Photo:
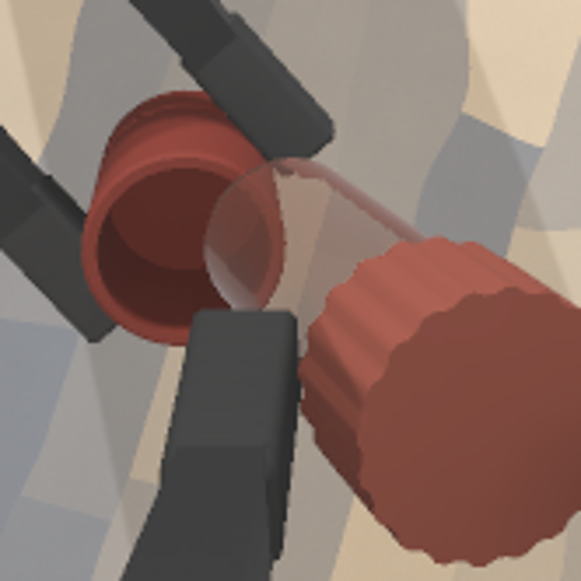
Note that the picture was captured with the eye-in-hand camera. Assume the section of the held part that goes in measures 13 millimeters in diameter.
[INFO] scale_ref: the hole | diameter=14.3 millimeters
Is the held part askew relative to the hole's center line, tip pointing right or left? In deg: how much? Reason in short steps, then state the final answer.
Tip at (283, 236)
30 mm back along its center line: (424, 364)
If it were straight, that would be at (307, 375)
The difference has a component of 118.6 px right
At about 16.44 px/mm, that's 118.6 / 16.44 = 7.2 mm
Its back end leans asin(7.2 / 30) = 14° that way, so its tip points left
Final answer: Left, 14 degrees
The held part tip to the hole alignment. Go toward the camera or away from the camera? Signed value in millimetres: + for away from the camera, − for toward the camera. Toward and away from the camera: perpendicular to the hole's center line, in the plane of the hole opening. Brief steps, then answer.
Tip at (283, 236), hole at (184, 251)
Gap along the axis ≈ 8.3 mm
Pushed straight in, it lands at (278, 208)
Its miss has a component of 35.1 px toward the camera
Scale that way ≈ 11.61 px/mm
Offset = 35.1 / 11.61 = 3.0 mm
Final answer: +3.0
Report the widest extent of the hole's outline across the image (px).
175 px
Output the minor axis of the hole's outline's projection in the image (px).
164 px
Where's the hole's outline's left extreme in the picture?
(97, 258)
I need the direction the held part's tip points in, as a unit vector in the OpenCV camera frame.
[-0.39, -0.17, 0.90]
